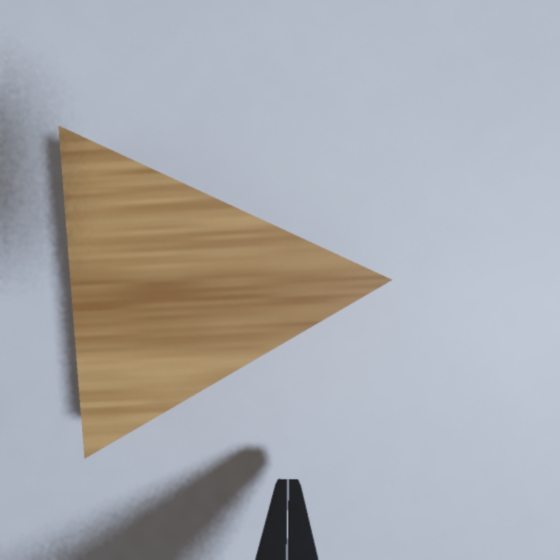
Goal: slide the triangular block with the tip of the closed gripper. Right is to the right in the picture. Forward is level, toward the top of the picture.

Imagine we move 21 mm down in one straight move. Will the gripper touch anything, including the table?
Yes.

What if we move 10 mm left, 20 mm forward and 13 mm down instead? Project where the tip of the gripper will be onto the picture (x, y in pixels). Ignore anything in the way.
(249, 385)
